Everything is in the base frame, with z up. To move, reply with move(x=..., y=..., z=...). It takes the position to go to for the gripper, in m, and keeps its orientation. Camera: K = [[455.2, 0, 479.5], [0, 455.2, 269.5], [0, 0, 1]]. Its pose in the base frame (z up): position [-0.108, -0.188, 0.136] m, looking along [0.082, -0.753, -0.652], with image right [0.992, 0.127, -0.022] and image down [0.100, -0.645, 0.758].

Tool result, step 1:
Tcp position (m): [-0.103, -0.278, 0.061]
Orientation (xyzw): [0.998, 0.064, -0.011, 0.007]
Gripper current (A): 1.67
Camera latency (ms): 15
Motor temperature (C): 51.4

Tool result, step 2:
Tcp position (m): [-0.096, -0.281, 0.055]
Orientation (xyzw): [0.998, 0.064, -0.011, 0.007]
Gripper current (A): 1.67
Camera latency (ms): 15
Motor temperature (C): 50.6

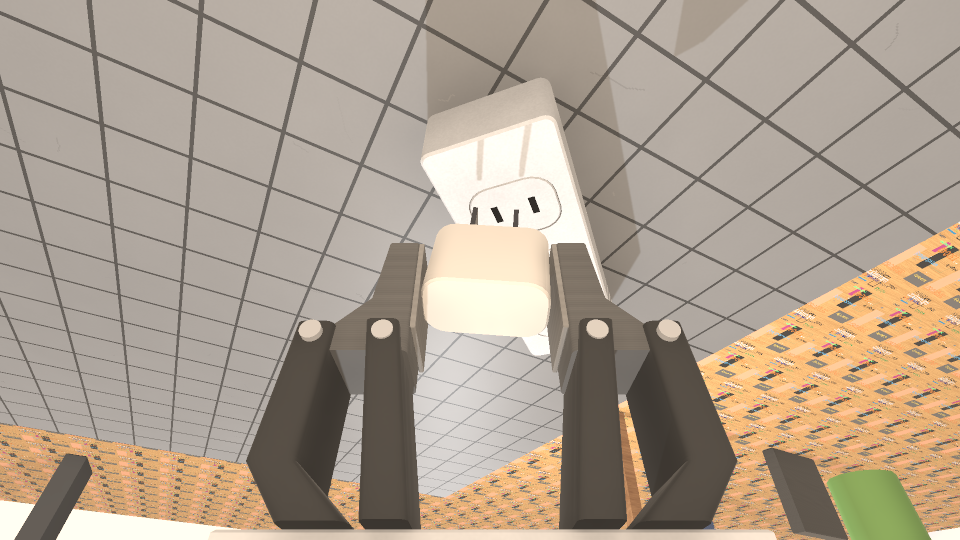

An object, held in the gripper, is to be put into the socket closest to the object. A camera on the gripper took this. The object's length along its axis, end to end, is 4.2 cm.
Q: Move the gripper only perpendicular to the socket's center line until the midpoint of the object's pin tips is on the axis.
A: move(x=-0.089, y=-0.283, z=0.055)

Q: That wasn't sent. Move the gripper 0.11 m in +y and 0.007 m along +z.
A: move(x=-0.096, y=-0.171, z=0.062)

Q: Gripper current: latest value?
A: 1.67 A
